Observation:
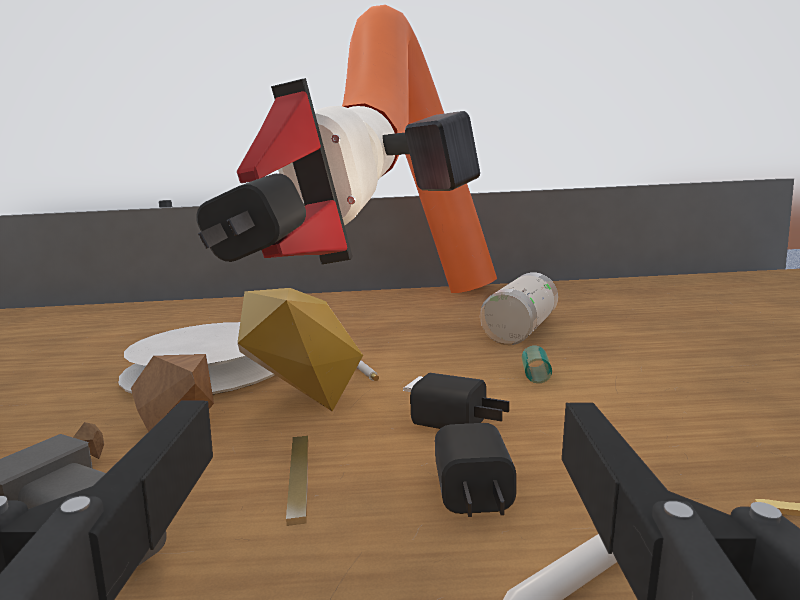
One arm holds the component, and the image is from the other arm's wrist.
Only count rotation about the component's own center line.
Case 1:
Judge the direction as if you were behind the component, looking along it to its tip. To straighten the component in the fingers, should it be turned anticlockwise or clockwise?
Anticlockwise
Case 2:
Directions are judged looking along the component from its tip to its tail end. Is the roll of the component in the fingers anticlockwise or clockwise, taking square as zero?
Anticlockwise
